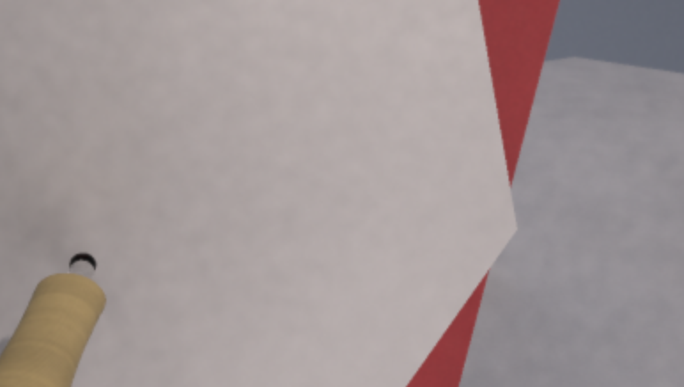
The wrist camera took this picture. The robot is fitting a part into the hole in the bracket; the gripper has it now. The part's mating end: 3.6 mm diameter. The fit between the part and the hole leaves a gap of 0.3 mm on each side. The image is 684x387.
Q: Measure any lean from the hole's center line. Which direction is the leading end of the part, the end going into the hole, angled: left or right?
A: right
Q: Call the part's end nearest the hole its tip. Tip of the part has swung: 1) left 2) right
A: 2
